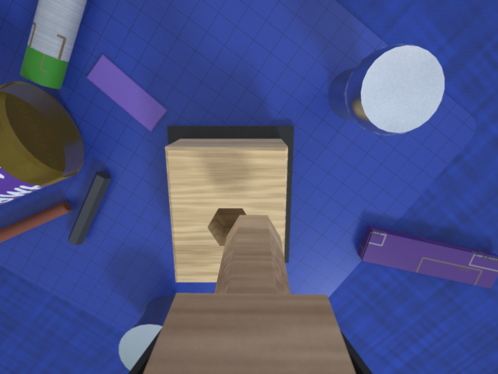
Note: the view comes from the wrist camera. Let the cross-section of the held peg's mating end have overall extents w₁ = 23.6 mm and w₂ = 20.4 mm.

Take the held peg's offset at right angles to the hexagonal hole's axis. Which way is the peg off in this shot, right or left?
It's off to the right.

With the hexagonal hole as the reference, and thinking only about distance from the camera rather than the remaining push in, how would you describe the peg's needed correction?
Further from the camera

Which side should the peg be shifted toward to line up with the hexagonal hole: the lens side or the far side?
the far side
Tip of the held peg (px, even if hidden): (253, 235)
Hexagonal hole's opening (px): (230, 227)
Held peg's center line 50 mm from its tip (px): (252, 315)
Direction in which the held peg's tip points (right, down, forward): [0.02, -0.28, 0.96]
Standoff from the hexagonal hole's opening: 1.98 cm
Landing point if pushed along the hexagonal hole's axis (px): (253, 218)
